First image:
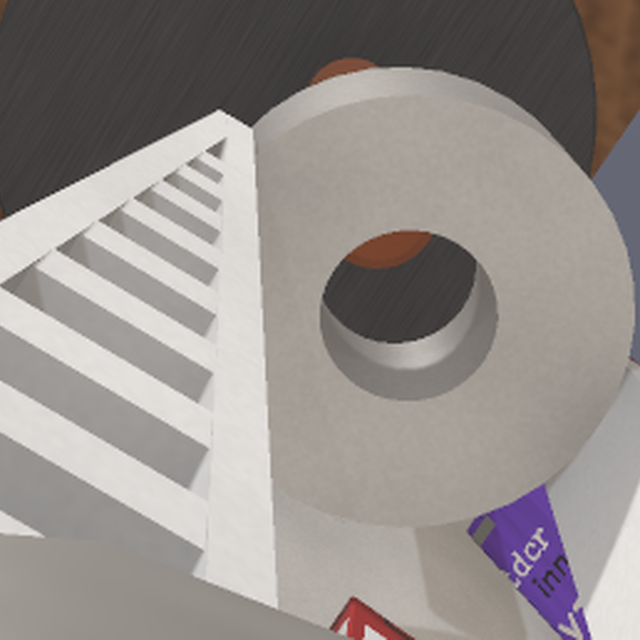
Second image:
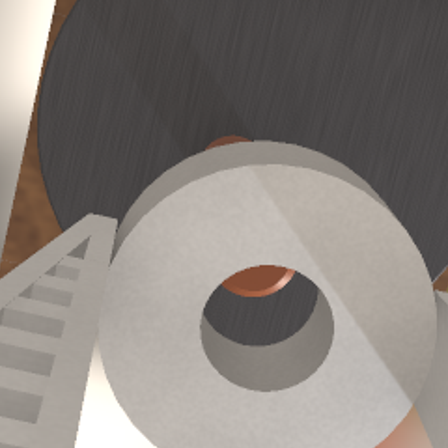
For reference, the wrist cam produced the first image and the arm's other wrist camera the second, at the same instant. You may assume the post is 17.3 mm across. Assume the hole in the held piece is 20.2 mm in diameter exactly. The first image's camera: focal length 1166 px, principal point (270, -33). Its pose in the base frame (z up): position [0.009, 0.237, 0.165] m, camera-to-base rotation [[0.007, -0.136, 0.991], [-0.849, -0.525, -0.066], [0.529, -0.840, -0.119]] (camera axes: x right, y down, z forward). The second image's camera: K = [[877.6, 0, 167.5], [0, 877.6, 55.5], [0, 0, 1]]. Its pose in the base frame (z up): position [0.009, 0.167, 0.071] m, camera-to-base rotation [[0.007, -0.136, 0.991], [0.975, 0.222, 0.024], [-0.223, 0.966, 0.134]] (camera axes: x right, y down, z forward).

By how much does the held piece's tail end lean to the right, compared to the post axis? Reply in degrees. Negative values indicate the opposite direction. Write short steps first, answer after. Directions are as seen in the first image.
Leading end at (395, 266)
10 mm back along its center line: (404, 299)
If it were straight, that would be at (404, 300)
The difference has a component of 0.3 px to the right
At about 8.56 px/mm, that's 0.3 / 8.56 = 0.0 mm
Its tail end leans asin(0.0 / 10) = 0° that way
=> 0
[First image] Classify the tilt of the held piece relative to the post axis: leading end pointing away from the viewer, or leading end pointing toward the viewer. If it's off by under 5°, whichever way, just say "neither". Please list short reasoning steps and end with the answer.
If it were straight, the held piece would be seen about 23° from end-on
It's seen about 22° from end-on
Its tail end leans 23 - 22 = 1° toward the viewer, so its leading end points away from the viewer
=> neither
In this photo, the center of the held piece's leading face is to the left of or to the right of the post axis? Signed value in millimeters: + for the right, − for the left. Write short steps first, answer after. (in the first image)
Leading end at (395, 266), post at (378, 214)
Gap along the axis ≈ 16.4 mm
Pushed straight on, it lands at (383, 220)
Its miss has a component of 3.5 px to the right
Scale that way ≈ 7.18 px/mm
Offset = 3.5 / 7.18 = 0.5 mm
=> 0.5
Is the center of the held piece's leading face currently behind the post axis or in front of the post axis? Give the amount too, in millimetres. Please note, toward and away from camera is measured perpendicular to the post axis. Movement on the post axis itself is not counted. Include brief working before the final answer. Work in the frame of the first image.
The first image: leading end at (395, 266), post at (378, 214)
The second image: leading end at (257, 289), post at (254, 257)
Let g be the gap along the axis, d the offset away from the first image's camera, and s the offset to the right in the first image
s ≈ 0.5 mm
In the first image it looks 6.6 mm out along the axis: 0.35 g + 0.94 d = 6.6
In the second image it looks 5.2 mm out along the axis: 0.36 g - 0.88 d + 0.3 s = 5.2
Solving: g = 16.3 mm, d = 0.9 mm
=> Behind, 0.9 mm
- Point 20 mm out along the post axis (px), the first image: (392, 271)
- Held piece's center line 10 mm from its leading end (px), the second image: (263, 315)
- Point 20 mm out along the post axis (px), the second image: (265, 301)
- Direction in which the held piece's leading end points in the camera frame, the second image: [0.01, -0.14, 0.99]
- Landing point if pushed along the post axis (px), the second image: (249, 254)
